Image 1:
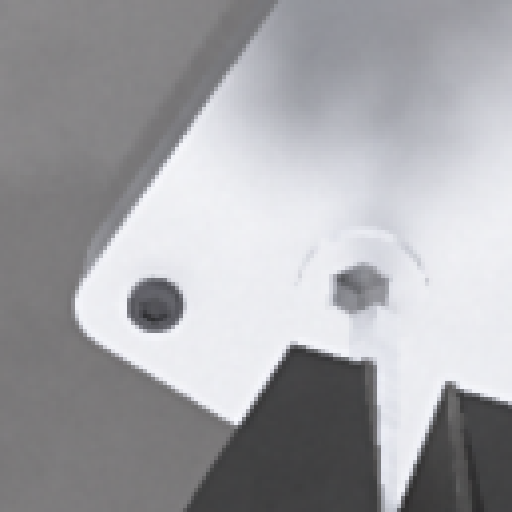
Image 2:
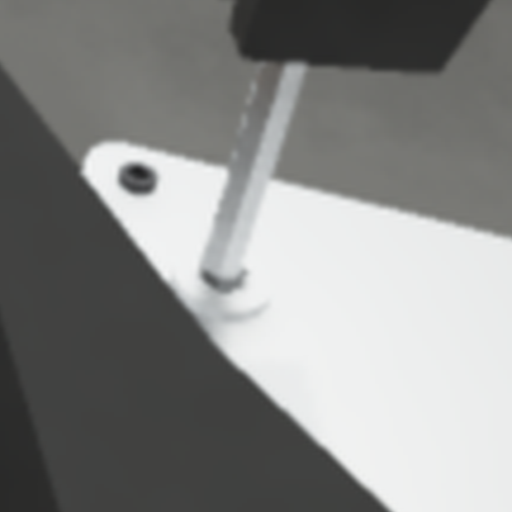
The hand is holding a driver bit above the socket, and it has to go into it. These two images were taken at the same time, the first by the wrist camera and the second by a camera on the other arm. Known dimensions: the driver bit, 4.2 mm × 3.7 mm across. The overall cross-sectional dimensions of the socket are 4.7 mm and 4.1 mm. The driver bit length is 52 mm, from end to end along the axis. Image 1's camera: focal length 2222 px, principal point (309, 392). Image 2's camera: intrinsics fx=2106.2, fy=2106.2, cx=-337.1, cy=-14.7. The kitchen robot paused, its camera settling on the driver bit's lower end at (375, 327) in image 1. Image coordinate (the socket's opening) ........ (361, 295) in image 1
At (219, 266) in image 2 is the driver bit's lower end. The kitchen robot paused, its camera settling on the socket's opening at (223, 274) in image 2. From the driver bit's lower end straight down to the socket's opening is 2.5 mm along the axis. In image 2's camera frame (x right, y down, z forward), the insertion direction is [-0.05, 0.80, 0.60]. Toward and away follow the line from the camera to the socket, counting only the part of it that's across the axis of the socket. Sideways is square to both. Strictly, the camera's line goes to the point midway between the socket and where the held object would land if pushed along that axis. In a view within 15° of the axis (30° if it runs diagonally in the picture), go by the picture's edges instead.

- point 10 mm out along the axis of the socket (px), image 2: (245, 199)

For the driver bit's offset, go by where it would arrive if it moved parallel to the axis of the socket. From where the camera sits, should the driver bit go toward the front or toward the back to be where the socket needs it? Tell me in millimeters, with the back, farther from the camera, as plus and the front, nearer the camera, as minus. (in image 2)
+1.7 mm

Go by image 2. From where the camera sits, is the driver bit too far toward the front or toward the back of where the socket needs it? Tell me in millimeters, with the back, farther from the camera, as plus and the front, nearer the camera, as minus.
-1.7 mm
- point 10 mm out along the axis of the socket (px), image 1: (361, 356)

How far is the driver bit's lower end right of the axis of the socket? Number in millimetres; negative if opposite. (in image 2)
-0.5

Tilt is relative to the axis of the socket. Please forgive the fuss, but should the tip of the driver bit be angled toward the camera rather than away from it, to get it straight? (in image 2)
No
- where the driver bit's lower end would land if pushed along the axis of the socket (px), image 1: (374, 312)

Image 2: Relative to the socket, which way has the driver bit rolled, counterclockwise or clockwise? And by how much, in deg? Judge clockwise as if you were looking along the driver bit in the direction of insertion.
1 degree counterclockwise
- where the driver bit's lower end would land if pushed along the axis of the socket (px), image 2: (214, 284)
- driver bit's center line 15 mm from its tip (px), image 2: (257, 145)
